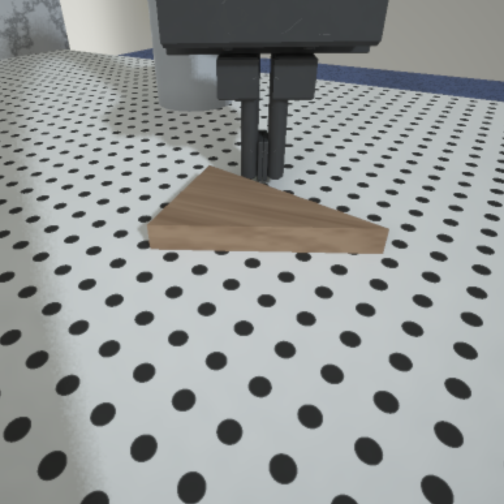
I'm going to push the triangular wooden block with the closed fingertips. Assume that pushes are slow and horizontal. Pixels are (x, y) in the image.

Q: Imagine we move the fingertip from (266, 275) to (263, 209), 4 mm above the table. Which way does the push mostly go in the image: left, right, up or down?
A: up

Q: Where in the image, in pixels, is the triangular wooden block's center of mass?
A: (243, 213)

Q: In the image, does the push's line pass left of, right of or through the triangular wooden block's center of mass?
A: Right of it

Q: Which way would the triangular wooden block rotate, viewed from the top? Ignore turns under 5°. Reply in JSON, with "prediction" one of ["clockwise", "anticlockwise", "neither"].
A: {"prediction": "anticlockwise"}
